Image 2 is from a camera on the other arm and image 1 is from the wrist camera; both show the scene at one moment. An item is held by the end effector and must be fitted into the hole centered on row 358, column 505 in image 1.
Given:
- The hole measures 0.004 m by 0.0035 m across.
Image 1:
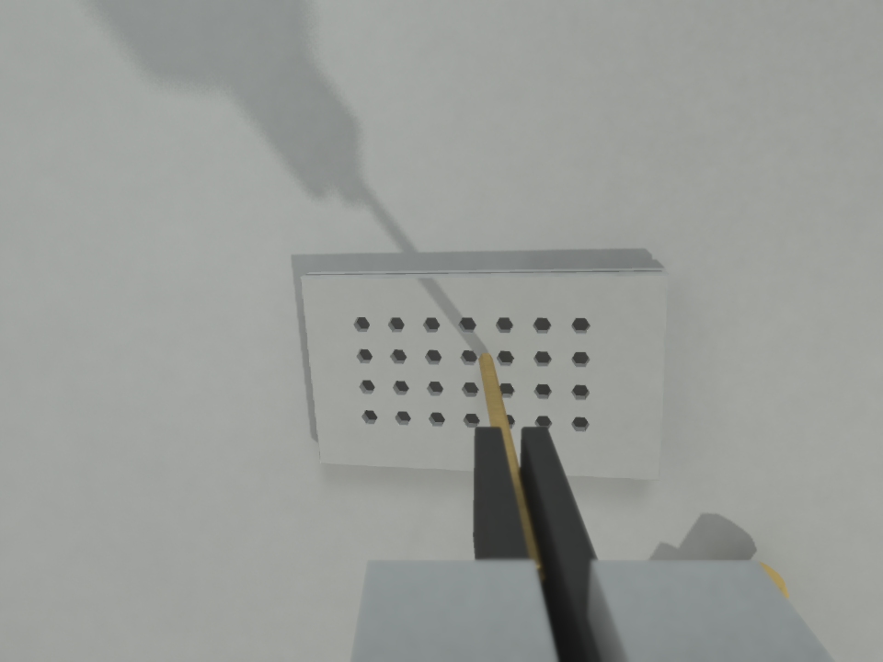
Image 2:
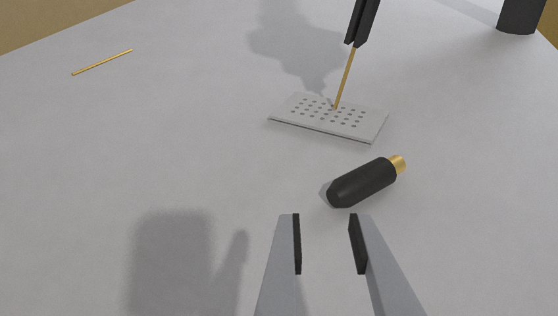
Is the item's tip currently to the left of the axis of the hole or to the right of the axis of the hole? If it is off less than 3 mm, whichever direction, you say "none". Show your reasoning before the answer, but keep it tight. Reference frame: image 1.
Tip at (485,358), hole at (505,358)
Gap along the axis ≈ 1.7 mm
Pushed straight in, it lands at (486,356)
Its miss has a component of 18.1 px to the left
Scale that way ≈ 4.45 px/mm
Offset = 18.1 / 4.45 = 4.1 mm
So: left
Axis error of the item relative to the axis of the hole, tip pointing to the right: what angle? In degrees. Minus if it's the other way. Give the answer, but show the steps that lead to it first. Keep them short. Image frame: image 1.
Tip at (485,358)
30 mm back along its center line: (496,408)
If it were straight, that would be at (462,410)
The difference has a component of 30.4 px to the right
At about 5.51 px/mm, that's 30.4 / 5.51 = 5.5 mm
Its back end leans asin(5.5 / 30) = 11° that way, so its tip points to the left
So: -11
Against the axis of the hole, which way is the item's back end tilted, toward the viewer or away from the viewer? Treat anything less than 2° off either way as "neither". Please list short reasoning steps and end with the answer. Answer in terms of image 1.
Tip at (485,358)
30 mm back along its center line: (496,408)
If it were straight, that would be at (462,410)
The difference has a component of 13.0 px toward the viewer
At about 5.01 px/mm, that's 13.0 / 5.01 = 2.6 mm
Its back end leans asin(2.6 / 30) = 5° that way, so its tip points away from the viewer
So: toward
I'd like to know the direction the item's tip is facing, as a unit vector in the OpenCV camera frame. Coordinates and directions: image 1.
[0.00, -0.26, 0.97]
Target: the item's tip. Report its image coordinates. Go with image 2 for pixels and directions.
(334,108)
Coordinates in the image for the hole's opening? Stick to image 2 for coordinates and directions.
(339,112)
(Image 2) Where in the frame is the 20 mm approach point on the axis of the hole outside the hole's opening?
(341,88)
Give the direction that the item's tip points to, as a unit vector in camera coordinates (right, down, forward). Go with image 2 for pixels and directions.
[-0.17, 0.75, 0.64]
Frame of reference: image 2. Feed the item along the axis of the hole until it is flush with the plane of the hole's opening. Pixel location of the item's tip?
(334,110)
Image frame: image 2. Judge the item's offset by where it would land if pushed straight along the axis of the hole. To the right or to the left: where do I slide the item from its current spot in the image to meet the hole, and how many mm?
To the right, 3.9 mm
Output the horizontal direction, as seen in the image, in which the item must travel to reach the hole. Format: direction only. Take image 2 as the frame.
right
